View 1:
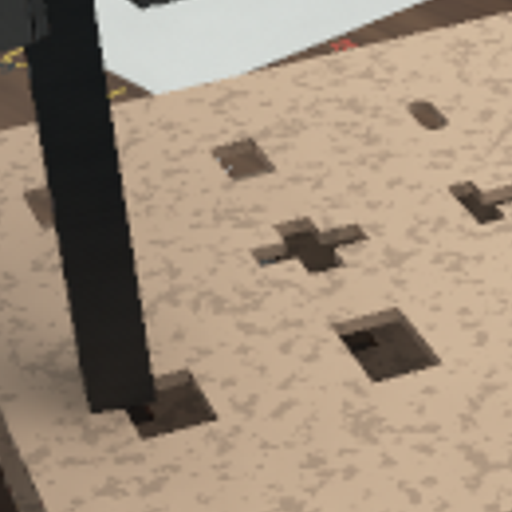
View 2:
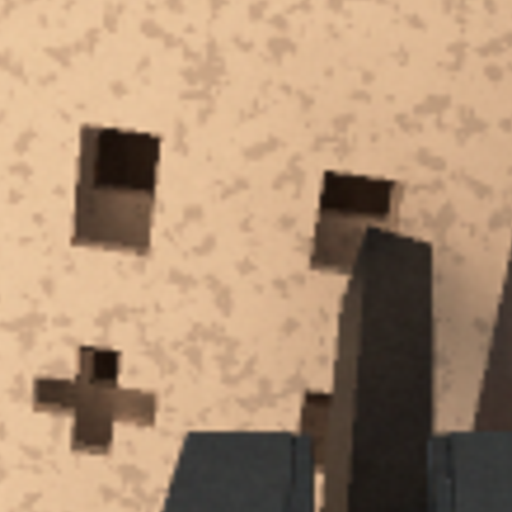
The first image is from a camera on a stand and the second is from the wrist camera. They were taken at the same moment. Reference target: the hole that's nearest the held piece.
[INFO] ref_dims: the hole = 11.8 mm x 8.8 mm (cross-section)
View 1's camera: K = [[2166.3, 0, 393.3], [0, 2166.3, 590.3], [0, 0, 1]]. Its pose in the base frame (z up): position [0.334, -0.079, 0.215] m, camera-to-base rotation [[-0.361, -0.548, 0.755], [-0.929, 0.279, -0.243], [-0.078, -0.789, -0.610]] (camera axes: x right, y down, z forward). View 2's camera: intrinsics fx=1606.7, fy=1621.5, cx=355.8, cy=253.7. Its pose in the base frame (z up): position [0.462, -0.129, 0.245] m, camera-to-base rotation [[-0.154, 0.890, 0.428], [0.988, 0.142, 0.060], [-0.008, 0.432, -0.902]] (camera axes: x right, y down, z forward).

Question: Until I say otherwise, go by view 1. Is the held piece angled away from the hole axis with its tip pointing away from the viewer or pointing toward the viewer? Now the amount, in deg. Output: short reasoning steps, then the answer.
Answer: Tip at (118, 388)
30 mm back along its center line: (75, 132)
If it were straight, that would be at (72, 139)
The difference has a component of 7.6 px away from the viewer
At about 4.2 px/mm, that's 7.6 / 4.2 = 1.8 mm
Its rear end leans asin(1.8 / 30) = 3° that way, so its tip points toward the viewer
Answer: Toward, 3°
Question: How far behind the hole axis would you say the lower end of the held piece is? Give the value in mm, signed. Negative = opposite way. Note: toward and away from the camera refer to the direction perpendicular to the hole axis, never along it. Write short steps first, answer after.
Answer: View 1: tip at (118, 388), hole at (165, 403)
View 2: tip at (386, 273), hole at (356, 226)
Let g be the gap along the axis, d the offset away from view 1's camera, and s the offset to the right in view 1
s ≈ -4.8 mm
In view 1 it looks 2.5 mm out along the axis: 0.85 g + 0.53 d + 0.01 s = 2.5
In view 2 it looks 5.0 mm out along the axis: 0.42 g + 0.86 d - 0.29 s = 5.0
Solving: g = 0.5 mm, d = 3.9 mm
Answer: +3.9
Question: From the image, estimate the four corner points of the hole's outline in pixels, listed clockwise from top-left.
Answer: (112, 388), (188, 368), (219, 419), (141, 440)
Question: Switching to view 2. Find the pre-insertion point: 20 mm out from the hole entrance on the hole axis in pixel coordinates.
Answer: (355, 314)
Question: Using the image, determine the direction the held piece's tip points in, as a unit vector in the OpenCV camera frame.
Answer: [0.04, -0.48, 0.88]
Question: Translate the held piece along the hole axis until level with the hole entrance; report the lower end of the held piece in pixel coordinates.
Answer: (386, 271)
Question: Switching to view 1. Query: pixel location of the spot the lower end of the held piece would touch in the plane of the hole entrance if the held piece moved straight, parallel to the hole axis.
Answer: (119, 392)
